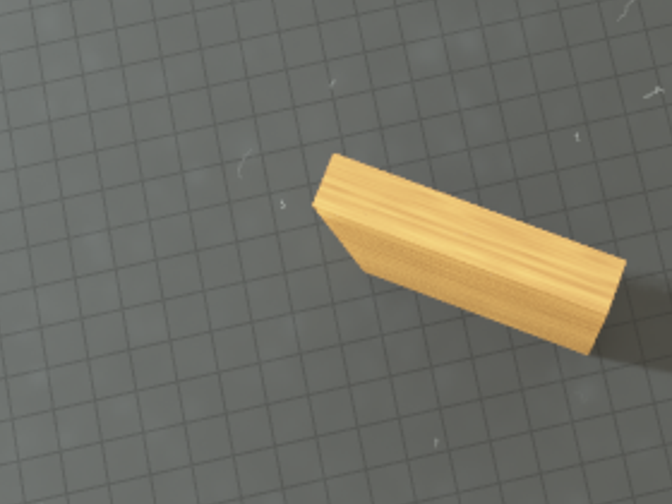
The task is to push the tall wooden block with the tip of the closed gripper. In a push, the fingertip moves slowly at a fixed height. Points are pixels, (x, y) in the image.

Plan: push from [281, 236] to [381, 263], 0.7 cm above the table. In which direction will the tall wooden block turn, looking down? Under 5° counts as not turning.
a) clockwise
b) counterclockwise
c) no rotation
c

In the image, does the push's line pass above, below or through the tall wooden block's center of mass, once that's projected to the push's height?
Through it

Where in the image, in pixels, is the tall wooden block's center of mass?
[476, 266]
